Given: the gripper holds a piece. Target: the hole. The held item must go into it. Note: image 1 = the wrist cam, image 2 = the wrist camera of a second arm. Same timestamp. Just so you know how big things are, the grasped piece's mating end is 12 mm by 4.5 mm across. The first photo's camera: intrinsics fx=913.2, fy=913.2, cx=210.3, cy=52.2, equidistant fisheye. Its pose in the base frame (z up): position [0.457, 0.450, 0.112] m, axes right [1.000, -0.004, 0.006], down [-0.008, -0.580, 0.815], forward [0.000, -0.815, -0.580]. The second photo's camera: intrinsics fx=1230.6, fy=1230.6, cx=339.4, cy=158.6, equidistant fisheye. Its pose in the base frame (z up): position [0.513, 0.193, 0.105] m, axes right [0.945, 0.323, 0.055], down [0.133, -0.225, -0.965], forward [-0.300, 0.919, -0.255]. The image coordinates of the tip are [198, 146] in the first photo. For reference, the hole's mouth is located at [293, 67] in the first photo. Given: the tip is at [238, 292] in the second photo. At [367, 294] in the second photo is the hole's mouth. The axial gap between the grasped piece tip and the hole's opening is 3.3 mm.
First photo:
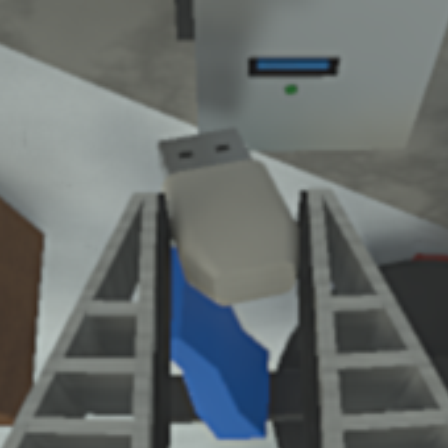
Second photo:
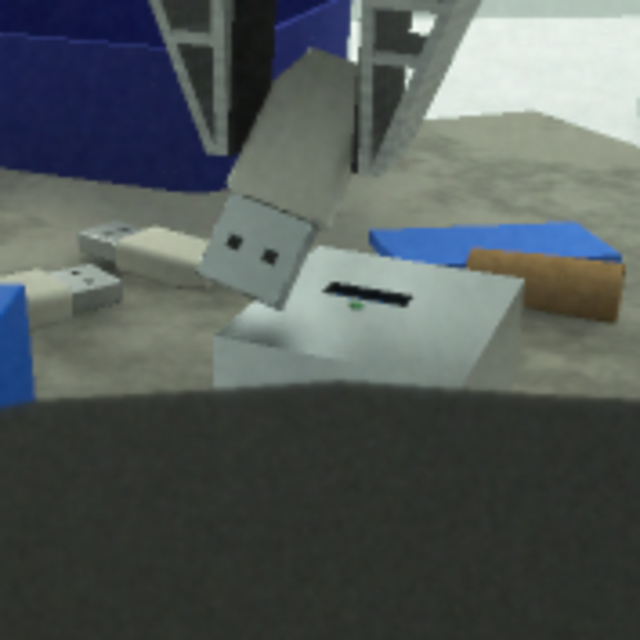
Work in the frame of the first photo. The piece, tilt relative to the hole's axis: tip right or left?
Left

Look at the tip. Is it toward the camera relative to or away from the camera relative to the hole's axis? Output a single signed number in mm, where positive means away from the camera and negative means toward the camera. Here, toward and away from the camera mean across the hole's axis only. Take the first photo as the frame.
+15.0

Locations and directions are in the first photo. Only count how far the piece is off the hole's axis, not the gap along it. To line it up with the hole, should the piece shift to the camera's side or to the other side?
the camera's side

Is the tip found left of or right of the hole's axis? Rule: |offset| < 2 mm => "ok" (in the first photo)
Left

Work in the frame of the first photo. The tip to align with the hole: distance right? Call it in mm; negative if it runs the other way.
+13.8

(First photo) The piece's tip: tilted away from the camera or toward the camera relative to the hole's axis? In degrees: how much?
Away, 32 degrees

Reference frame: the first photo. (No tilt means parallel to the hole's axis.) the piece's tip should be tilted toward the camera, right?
yes

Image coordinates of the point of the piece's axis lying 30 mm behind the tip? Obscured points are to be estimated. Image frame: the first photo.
[246, 262]

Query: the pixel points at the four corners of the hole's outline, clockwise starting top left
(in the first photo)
[248, 56], [341, 56], [337, 76], [247, 77]

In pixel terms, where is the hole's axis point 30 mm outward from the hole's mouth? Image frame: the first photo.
[306, 275]

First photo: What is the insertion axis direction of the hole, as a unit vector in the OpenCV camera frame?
[-0.01, -0.81, 0.58]

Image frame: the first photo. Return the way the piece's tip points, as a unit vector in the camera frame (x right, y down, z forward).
[-0.20, -0.37, 0.91]

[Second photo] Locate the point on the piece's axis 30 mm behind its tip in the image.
[330, 91]

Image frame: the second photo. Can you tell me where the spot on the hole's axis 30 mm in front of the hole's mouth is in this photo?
[381, 84]

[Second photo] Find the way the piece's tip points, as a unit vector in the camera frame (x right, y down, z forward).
[-0.40, 0.89, -0.21]

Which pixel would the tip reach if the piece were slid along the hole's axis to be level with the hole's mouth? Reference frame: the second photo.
[237, 315]

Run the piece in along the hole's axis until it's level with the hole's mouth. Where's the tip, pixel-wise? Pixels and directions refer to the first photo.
[198, 127]
